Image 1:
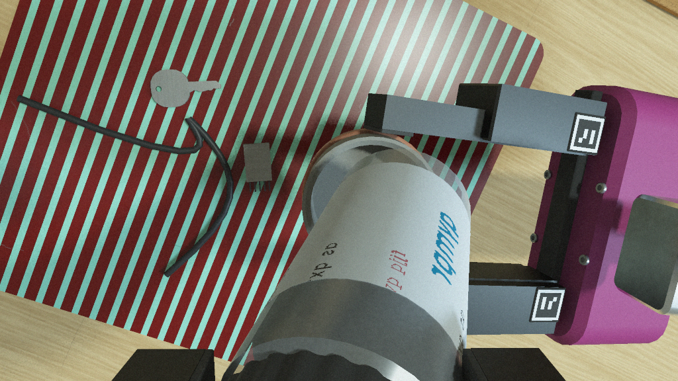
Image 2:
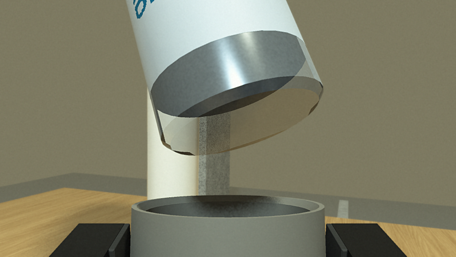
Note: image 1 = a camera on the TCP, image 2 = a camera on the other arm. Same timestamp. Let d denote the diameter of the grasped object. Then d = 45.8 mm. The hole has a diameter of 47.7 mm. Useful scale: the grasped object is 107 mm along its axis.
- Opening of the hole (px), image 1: (371, 206)
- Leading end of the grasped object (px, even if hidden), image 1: (402, 209)
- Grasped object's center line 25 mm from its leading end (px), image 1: (390, 246)
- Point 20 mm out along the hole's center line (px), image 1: (375, 218)
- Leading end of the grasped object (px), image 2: (245, 127)
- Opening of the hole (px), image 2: (228, 203)
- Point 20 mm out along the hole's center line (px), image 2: (228, 134)
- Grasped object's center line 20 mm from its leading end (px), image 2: (224, 64)
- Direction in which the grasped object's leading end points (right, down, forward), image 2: [0.29, 0.91, -0.31]
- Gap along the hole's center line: 21 mm
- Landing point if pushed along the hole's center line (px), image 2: (245, 207)
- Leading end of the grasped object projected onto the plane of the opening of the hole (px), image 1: (395, 197)
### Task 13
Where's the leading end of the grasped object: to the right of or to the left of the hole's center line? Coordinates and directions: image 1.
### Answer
Right
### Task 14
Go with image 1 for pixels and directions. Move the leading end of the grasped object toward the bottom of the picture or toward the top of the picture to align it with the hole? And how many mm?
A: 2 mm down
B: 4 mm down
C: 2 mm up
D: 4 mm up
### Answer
B
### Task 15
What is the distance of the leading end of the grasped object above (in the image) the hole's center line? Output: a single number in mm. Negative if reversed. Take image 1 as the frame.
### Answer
4
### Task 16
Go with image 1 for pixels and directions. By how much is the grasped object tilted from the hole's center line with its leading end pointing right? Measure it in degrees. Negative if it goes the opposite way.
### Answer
14
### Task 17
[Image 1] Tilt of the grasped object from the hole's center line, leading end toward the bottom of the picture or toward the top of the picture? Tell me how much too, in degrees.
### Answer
15° up
